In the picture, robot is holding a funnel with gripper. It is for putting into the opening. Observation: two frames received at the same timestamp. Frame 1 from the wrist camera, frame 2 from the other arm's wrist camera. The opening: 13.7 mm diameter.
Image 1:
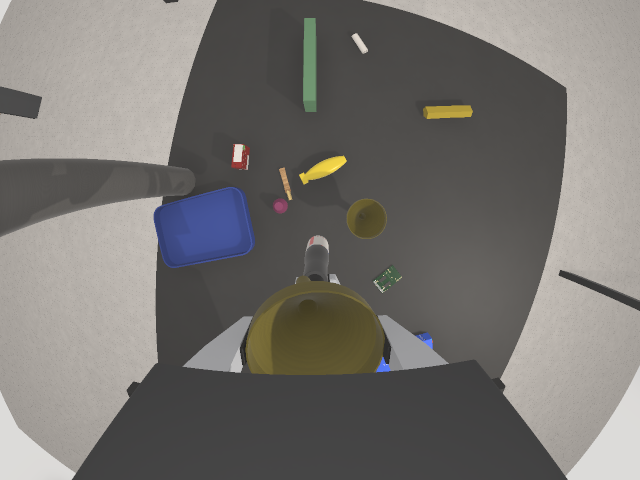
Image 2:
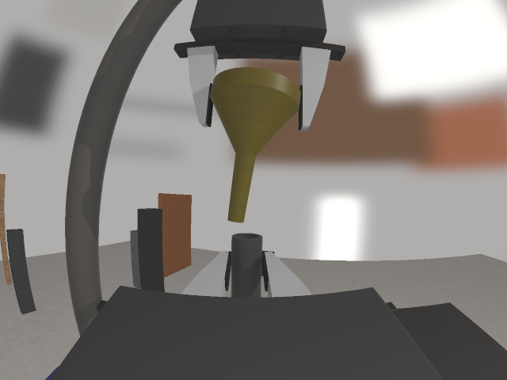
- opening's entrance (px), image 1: (314, 283)
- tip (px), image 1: (303, 282)
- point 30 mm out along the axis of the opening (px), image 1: (313, 300)
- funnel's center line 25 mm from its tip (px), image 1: (305, 297)
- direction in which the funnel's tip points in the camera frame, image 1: [-0.12, -0.21, 0.97]
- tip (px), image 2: (235, 220)
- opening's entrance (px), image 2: (247, 235)
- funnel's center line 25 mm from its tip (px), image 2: (241, 180)
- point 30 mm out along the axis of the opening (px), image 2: (248, 186)
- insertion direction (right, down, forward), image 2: [-0.02, 1.00, 0.01]
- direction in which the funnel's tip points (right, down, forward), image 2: [-0.15, 0.99, 0.01]
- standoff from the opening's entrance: 8.4 mm
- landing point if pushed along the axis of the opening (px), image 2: (235, 234)
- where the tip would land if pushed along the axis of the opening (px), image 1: (304, 278)
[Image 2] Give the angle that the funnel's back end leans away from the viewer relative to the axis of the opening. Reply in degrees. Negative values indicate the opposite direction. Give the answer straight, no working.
-0.5
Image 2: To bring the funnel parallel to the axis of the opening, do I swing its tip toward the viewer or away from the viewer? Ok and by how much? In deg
toward, 0.5 deg
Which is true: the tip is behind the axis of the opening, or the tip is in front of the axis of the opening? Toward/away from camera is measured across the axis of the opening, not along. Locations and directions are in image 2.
behind
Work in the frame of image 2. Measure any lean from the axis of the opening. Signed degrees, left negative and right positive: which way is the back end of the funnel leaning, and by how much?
+7.5°
